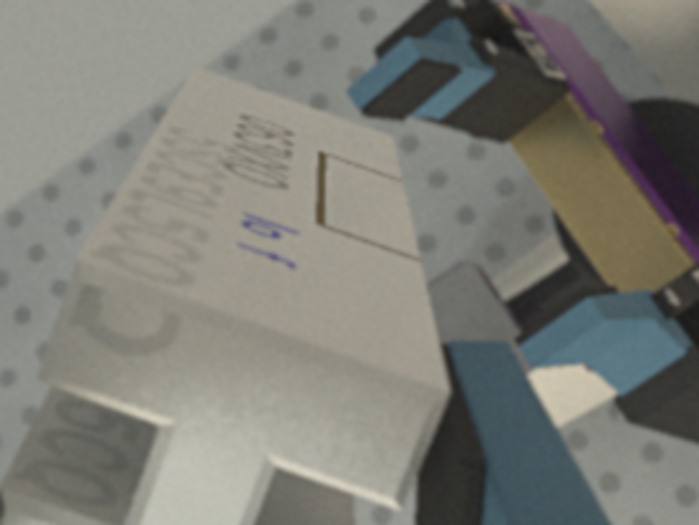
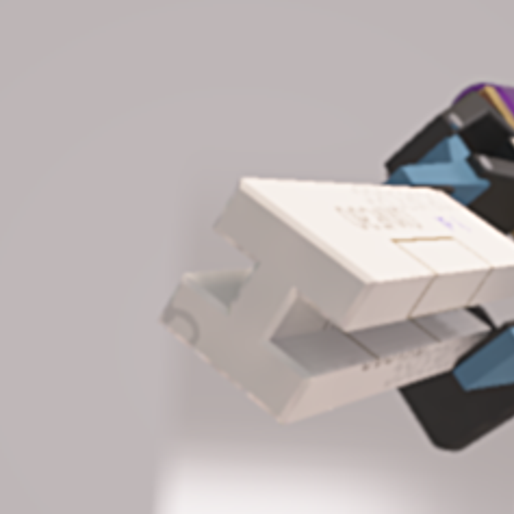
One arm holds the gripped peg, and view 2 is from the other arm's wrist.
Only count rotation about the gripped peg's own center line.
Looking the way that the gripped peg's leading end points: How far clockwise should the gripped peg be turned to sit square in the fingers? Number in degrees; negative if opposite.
-19
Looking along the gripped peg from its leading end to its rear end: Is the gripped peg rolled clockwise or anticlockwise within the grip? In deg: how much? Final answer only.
19° anticlockwise
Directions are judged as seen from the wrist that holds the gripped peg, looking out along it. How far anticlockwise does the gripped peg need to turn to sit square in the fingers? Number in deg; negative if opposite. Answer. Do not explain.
19
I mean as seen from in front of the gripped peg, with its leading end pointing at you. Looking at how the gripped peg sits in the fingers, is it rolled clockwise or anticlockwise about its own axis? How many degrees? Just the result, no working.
19° anticlockwise
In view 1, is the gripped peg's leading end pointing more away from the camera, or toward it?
away
